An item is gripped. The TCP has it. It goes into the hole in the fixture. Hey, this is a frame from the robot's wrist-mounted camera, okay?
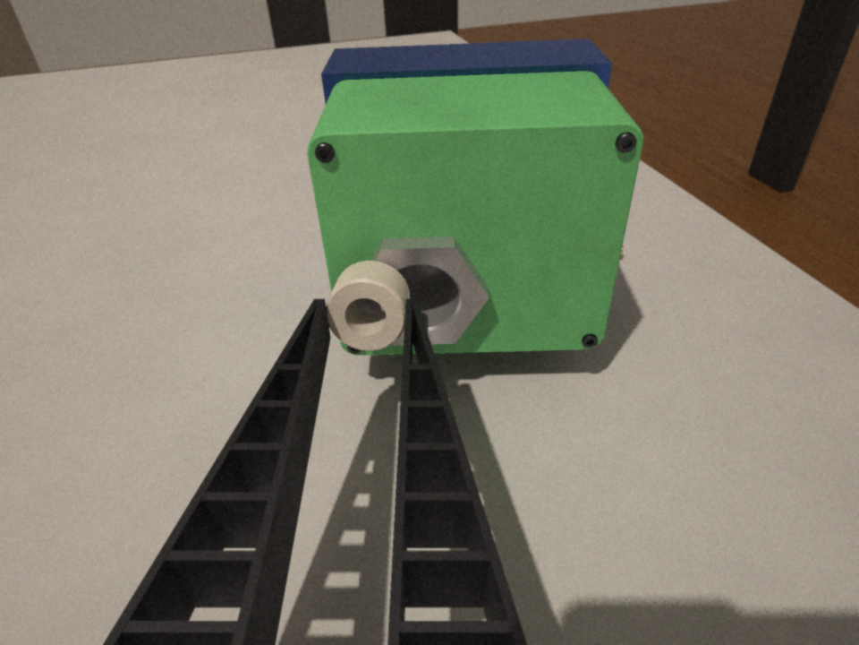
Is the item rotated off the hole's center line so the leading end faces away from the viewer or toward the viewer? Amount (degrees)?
away, 10.2 degrees
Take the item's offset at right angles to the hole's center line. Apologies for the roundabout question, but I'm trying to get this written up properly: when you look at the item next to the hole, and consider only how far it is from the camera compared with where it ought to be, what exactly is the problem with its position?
It's too close to the camera
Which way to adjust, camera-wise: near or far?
Far.
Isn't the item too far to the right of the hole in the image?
No
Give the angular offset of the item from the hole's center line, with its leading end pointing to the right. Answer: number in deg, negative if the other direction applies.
3.9
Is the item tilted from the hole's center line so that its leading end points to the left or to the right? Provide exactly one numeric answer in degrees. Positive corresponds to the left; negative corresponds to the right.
-3.9
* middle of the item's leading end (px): [372, 295]
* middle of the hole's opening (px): [420, 299]
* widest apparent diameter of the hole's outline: 78 px
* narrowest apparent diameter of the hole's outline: 62 px
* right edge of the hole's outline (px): [459, 302]
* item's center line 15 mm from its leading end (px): [365, 317]
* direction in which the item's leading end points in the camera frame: [0.05, -0.47, 0.88]
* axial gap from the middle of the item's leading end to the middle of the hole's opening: 2.5 mm
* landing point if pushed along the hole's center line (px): [373, 291]
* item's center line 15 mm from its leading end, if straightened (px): [368, 324]
